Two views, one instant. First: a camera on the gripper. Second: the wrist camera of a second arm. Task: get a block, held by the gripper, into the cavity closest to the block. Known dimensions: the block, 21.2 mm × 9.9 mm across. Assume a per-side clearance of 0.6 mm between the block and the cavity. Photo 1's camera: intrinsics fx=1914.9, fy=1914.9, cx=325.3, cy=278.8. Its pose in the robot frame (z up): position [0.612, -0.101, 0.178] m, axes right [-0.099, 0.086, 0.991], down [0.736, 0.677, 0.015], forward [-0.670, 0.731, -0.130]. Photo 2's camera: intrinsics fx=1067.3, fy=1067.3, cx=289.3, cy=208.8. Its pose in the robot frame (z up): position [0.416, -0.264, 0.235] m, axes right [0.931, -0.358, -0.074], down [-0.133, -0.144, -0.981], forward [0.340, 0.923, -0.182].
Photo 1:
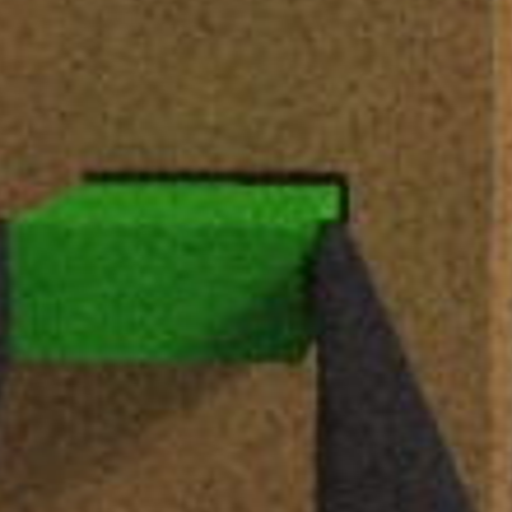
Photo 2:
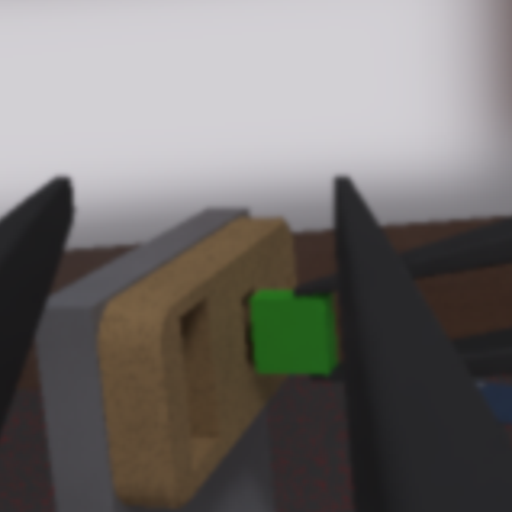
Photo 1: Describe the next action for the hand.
It's lined up and straight, so push it straight in.

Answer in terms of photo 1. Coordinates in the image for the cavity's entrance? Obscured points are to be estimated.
[214, 236]

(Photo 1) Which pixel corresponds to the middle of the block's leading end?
[209, 244]

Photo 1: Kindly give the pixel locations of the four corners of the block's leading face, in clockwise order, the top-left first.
[81, 183], [337, 185], [338, 306], [85, 302]

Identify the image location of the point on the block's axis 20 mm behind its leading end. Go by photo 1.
[156, 291]

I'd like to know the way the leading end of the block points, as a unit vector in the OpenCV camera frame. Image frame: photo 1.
[0.13, -0.18, 0.97]

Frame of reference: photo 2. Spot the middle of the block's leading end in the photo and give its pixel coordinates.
[258, 330]

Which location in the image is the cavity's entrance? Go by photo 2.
[251, 330]

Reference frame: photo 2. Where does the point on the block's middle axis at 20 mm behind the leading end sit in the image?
[327, 331]

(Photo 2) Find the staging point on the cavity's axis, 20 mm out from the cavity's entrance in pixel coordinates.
[319, 331]

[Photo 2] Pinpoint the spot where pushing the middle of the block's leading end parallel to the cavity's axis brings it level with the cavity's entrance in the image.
[251, 330]

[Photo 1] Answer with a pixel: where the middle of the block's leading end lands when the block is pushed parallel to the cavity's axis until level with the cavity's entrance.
[214, 240]
